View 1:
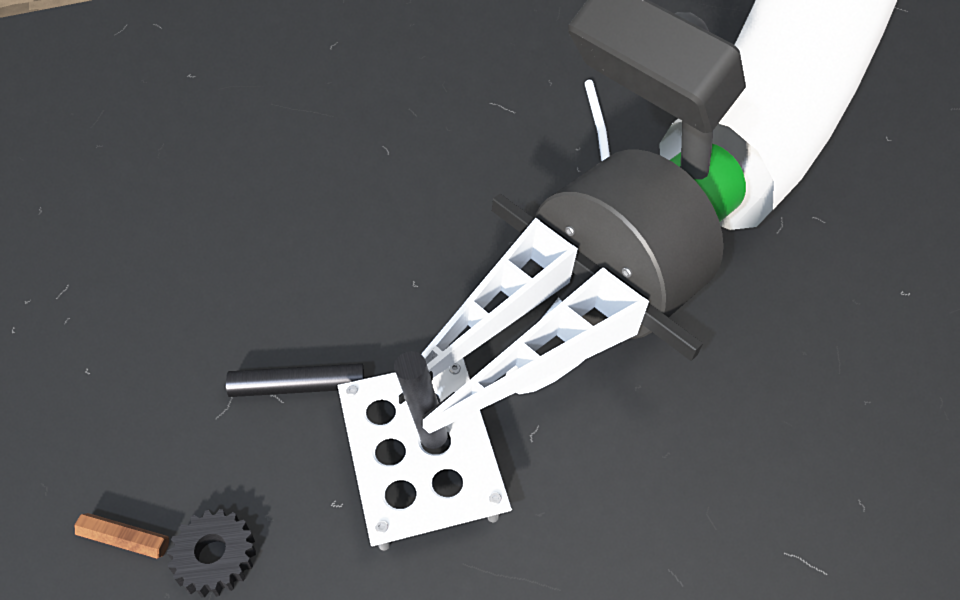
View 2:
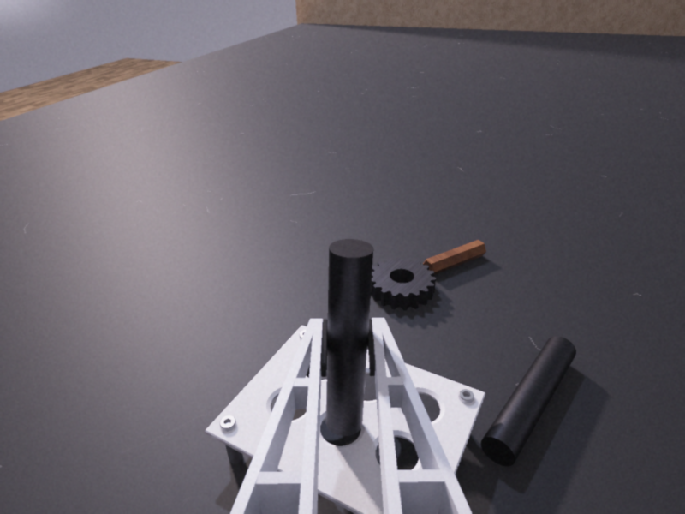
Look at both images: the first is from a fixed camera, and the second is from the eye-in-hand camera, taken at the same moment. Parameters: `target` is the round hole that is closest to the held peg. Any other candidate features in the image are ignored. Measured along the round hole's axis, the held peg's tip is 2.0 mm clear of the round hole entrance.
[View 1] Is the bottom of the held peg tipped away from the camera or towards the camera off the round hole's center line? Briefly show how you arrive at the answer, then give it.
Bottom at [433, 435]
50 mm back along its center line: [415, 381]
If it were straight, that would be at [432, 374]
The difference has a component of 5.8 px towards the camera
At about 2.2 px/mm, that's 5.8 / 2.2 = 2.6 mm
Its top leans asin(2.6 / 50) = 3° that way, so its bottom points away from the camera
=> Away

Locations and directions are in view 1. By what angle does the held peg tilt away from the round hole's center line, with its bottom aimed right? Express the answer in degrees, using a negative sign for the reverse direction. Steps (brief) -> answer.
Bottom at [433, 435]
50 mm back along its center line: [415, 381]
If it were straight, that would be at [432, 374]
The difference has a component of 17.1 px left
At about 2.58 px/mm, that's 17.1 / 2.58 = 6.6 mm
Its top leans asin(6.6 / 50) = 8° that way, so its bottom points right
=> 8
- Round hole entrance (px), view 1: [436, 439]
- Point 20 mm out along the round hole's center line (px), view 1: [435, 417]
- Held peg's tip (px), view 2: [344, 421]
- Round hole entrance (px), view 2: [340, 426]
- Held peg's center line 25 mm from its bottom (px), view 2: [346, 360]
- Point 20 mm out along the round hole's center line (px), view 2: [339, 384]
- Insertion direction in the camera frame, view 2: [0.02, 0.84, 0.55]
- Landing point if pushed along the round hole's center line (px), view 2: [344, 425]
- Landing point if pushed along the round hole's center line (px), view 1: [433, 438]

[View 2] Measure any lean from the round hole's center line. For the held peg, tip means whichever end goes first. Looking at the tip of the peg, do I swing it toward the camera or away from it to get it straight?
Away

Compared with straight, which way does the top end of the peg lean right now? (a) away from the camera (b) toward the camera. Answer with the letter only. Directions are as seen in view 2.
a

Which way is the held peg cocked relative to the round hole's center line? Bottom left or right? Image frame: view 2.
Left

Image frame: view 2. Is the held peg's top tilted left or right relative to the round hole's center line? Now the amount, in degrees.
3° right

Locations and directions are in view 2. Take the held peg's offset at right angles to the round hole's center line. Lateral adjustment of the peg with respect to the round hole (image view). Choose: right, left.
Left

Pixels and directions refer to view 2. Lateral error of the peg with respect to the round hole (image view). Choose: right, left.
Right
